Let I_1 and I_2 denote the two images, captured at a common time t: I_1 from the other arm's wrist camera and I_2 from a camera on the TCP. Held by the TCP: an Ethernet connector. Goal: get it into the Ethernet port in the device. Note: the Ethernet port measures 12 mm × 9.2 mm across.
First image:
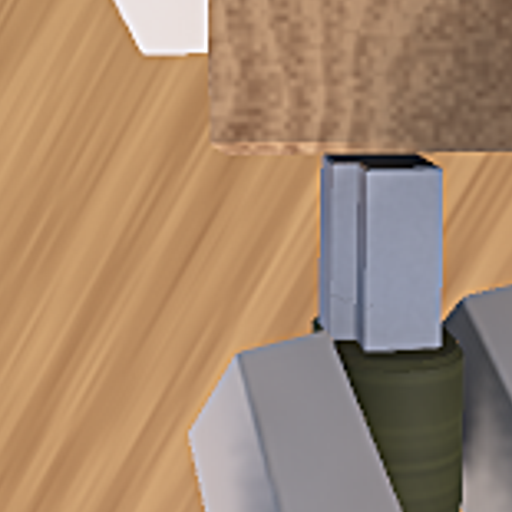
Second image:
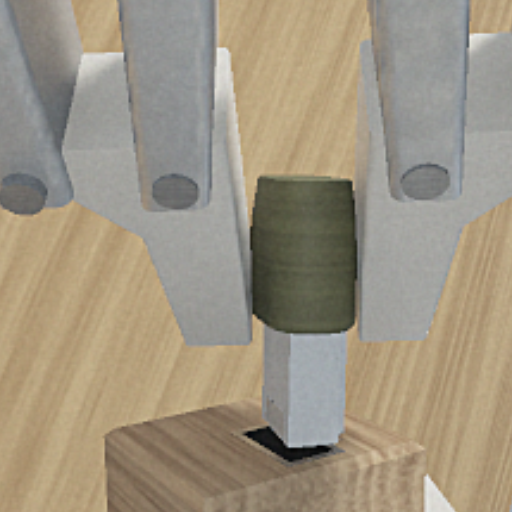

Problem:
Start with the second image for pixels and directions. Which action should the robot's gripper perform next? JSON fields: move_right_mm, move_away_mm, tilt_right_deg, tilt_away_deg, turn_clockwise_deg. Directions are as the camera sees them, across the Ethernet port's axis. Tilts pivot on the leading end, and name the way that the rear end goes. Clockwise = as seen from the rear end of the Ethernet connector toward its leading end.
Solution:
{"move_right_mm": -1.6, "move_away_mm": 0.3, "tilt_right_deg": -2, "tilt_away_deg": -1, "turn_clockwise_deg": -16}
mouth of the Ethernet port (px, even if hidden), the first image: (401,136)
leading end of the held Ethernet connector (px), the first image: (387,156)
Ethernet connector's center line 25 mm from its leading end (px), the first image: (383,446)
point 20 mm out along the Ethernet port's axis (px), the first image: (406,365)
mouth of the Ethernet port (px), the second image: (286,441)
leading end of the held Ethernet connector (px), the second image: (298,431)
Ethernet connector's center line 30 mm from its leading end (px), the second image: (302,205)
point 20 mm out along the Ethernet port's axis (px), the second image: (284,294)
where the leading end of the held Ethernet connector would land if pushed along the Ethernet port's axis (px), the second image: (298,442)
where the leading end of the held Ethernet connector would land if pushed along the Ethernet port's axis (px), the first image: (387,138)
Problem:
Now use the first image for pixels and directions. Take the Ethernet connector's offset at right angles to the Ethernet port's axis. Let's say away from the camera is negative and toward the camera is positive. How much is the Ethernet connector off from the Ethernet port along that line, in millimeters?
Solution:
+1.1 mm
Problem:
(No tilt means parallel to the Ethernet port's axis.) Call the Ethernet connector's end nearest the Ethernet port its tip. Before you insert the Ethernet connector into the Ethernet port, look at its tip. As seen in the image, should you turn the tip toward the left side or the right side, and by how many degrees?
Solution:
The left side, 2.2 degrees
